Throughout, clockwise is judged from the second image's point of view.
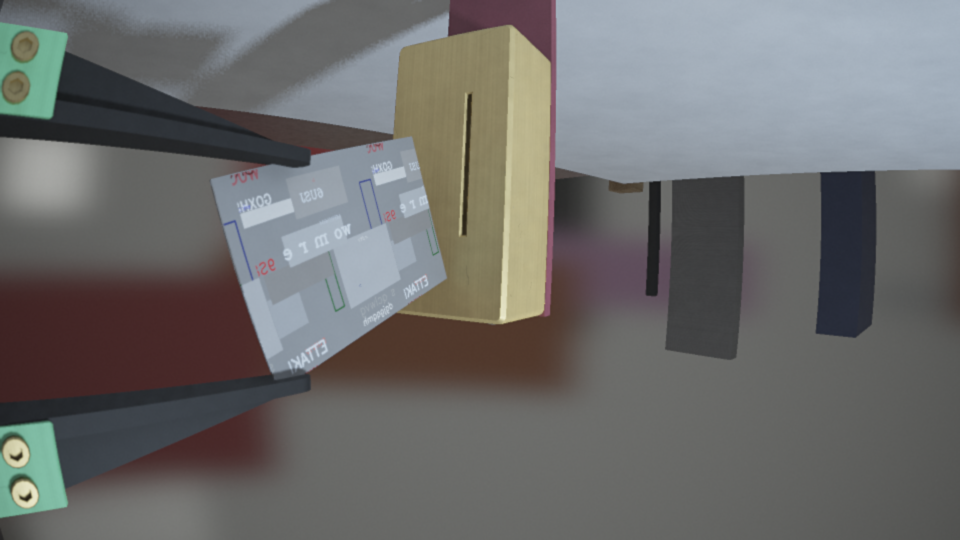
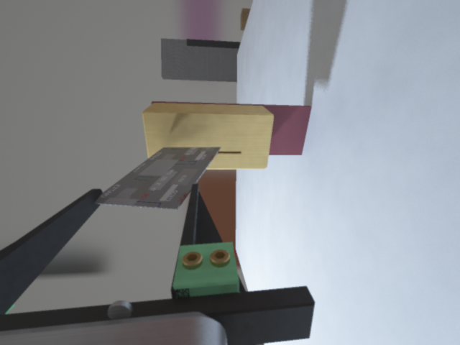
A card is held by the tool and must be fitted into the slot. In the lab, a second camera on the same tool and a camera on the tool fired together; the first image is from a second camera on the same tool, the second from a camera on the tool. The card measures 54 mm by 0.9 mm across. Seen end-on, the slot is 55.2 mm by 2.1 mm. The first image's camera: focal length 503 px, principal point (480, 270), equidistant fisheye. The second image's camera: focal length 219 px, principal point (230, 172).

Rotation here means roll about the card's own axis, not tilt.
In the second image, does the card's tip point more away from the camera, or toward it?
Away

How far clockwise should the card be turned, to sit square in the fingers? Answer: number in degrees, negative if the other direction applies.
+5.1

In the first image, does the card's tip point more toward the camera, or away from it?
Away

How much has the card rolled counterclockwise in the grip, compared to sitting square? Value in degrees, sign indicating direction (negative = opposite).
+5.1
